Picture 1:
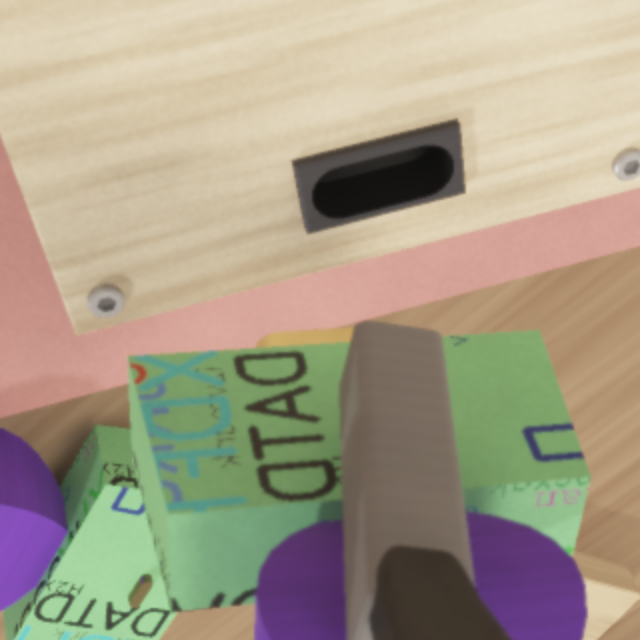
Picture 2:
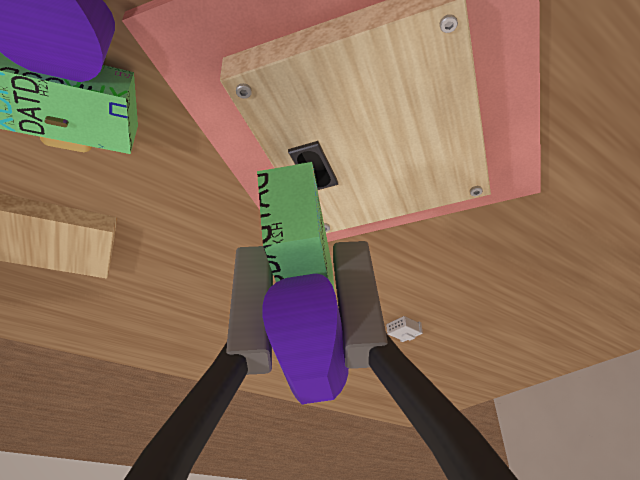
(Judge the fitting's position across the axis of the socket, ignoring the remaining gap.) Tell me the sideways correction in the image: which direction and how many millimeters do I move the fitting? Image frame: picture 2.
Right, 6 mm

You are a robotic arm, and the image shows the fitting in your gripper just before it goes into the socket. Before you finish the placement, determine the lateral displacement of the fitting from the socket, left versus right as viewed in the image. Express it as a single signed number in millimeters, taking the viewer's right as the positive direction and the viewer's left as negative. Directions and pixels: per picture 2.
-6 mm

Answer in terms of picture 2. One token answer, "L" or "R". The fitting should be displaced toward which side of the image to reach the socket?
R

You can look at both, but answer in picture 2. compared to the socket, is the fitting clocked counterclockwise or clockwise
clockwise

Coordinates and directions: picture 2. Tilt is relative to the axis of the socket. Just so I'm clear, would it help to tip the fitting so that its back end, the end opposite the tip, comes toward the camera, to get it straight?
No

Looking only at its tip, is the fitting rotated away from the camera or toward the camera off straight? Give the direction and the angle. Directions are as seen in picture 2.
Away from the camera, 4°

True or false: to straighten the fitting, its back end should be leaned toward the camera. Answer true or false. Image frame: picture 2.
false

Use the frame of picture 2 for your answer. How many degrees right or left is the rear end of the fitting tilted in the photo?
4° right.

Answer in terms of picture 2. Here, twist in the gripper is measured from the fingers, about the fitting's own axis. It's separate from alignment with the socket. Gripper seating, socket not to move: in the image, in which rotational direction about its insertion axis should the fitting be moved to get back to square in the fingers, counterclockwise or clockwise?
Clockwise

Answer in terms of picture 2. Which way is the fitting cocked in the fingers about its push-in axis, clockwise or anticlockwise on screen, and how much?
anticlockwise, 7°

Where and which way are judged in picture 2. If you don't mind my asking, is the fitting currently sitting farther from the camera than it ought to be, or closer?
closer

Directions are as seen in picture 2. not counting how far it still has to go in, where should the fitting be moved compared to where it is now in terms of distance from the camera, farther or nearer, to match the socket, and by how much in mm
farther, 14 mm

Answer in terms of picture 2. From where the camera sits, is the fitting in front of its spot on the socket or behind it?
in front
